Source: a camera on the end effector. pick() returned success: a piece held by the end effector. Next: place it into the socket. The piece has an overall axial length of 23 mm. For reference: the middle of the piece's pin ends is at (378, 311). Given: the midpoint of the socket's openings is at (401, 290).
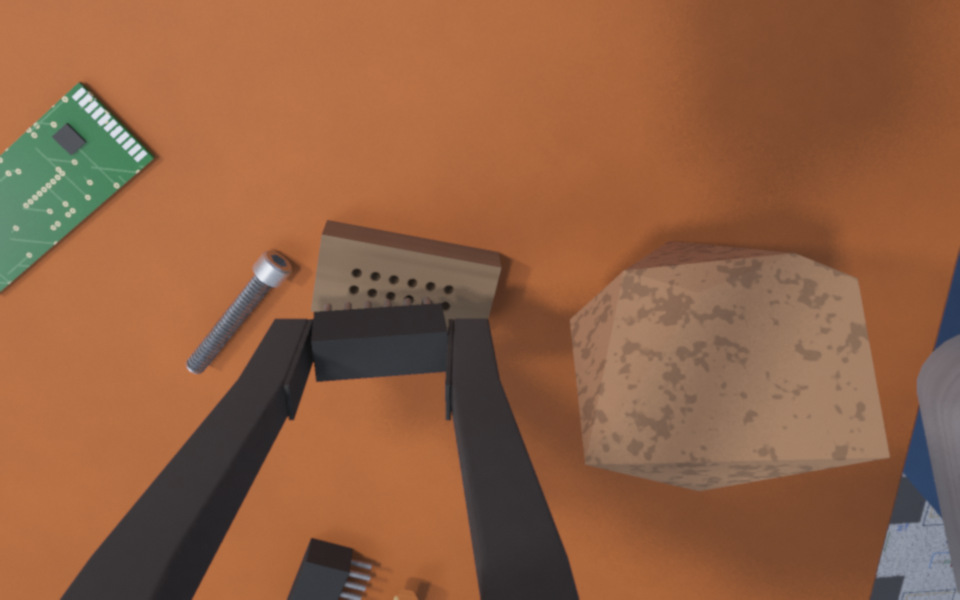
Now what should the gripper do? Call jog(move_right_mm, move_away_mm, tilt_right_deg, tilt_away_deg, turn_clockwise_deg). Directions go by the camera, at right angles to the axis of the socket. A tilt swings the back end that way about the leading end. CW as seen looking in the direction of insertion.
jog(5.5, -1.6, -6, 0, 12)

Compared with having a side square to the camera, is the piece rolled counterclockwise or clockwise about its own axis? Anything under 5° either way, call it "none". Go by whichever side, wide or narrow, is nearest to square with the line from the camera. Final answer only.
none
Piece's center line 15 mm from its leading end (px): (380, 341)
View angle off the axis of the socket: 25.6°
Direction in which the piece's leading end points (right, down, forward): [-0.14, -0.46, 0.88]
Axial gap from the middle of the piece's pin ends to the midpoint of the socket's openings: 11.4 mm
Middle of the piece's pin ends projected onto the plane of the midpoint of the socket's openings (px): (381, 292)
